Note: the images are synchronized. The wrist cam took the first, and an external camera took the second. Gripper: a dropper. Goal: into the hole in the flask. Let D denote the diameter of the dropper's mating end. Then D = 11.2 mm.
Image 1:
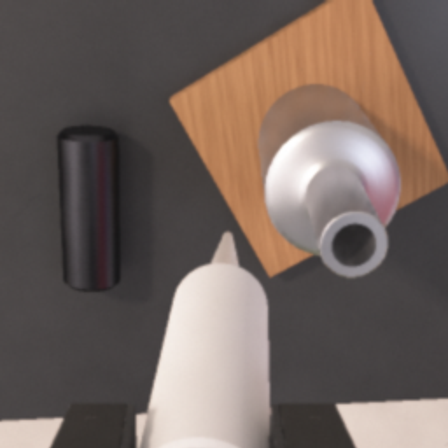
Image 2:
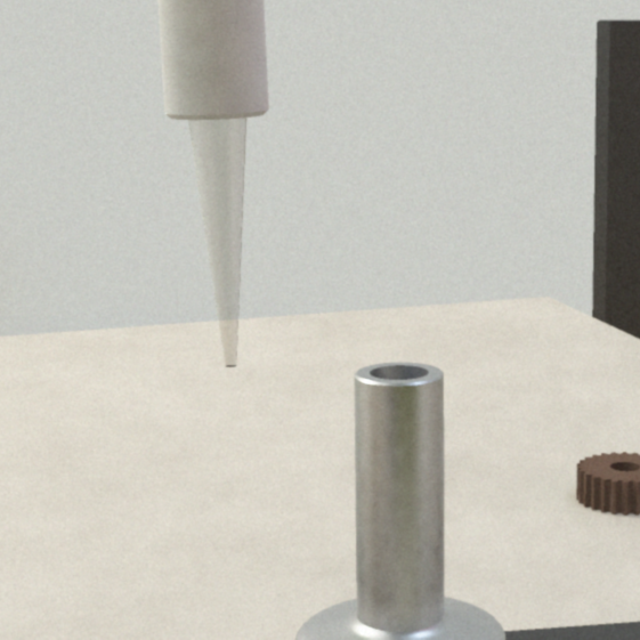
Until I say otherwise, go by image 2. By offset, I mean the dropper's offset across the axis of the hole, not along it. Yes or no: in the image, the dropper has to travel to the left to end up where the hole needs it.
No

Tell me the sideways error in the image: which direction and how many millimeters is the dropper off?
Left, 33 mm

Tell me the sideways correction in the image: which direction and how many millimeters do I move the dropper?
Right, 33 mm

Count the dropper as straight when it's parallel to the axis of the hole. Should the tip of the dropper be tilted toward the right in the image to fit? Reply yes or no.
no

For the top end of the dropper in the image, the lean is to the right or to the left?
left
